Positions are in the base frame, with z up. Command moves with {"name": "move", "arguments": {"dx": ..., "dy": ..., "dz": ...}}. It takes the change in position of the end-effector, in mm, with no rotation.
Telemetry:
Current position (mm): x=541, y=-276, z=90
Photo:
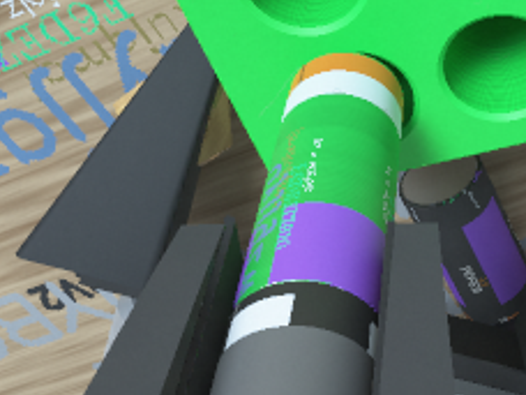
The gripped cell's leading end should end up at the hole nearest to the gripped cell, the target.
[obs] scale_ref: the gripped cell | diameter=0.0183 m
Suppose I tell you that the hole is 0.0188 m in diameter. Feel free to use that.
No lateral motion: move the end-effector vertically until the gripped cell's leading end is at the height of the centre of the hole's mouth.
{"name": "move", "arguments": {"dx": 0, "dy": 0, "dz": 0}}
